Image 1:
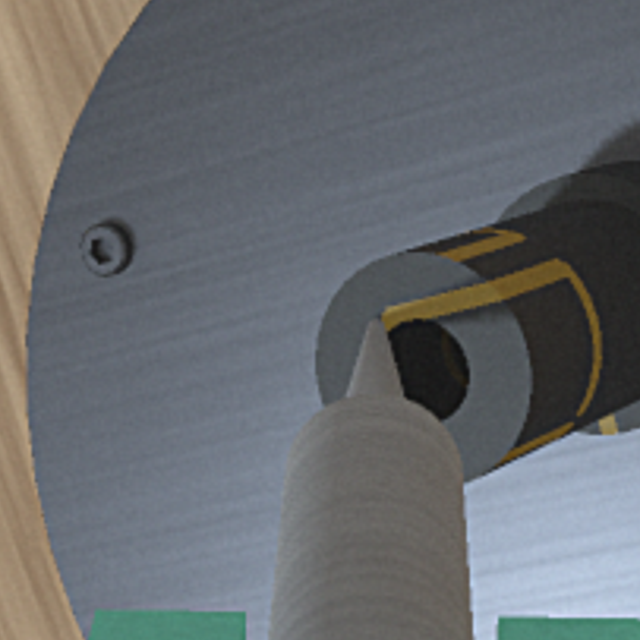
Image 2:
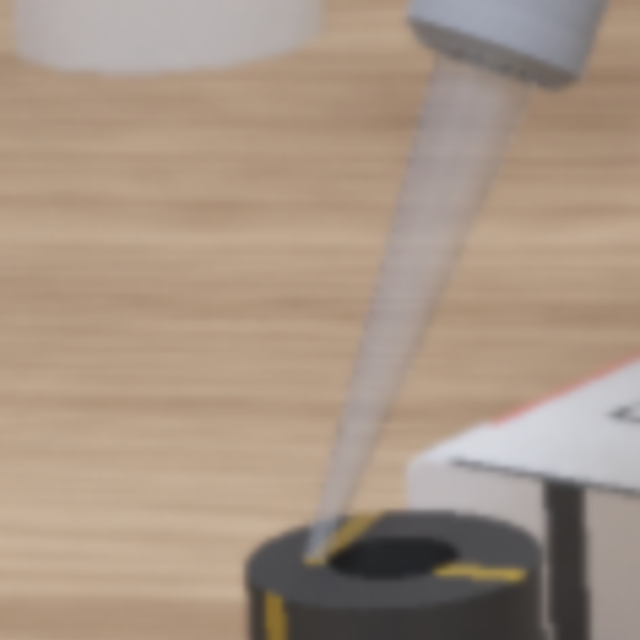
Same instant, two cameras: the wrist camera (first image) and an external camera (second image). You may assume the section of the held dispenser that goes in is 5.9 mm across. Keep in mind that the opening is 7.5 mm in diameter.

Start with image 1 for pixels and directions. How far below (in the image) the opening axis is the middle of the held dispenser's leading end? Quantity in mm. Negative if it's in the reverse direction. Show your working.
Tip at (376, 327), opening at (421, 372)
Gap along the axis ≈ 0.4 mm
Pushed straight in, it lands at (379, 326)
Its miss has a component of 57.4 px up in the image
Scale that way ≈ 14.38 px/mm
Offset = 57.4 / 14.38 = 4.0 mm
So: -4.0
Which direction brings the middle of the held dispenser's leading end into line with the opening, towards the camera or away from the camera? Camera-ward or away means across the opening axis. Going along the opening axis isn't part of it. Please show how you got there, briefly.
Image 1: tip at (376, 327), opening at (421, 372)
Image 2: tip at (314, 558), opening at (393, 557)
Let g be the gap along the axis, d the offset away from image 1's camera, and s the offset downward in image 1
s ≈ -4.0 mm
In image 1 it looks 1.8 mm out along the axis: 0.48 g + 0.88 d + 0.02 s = 1.8
In image 2 it looks 0.2 mm out along the axis: 0.95 g - 0.31 d - 0.09 s = 0.2
Solving: g = 0.4 mm, d = 1.9 mm
So: Towards
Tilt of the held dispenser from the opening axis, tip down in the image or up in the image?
Up
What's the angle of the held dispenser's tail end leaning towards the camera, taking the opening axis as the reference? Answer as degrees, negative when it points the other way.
+23
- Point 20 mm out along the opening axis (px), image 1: (280, 426)
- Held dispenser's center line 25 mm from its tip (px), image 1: (374, 449)
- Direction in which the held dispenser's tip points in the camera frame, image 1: [0.01, -0.36, 0.93]
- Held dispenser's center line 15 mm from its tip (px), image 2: (404, 302)
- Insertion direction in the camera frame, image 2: [0.05, 0.99, 0.14]
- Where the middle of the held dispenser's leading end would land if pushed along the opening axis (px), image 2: (315, 566)
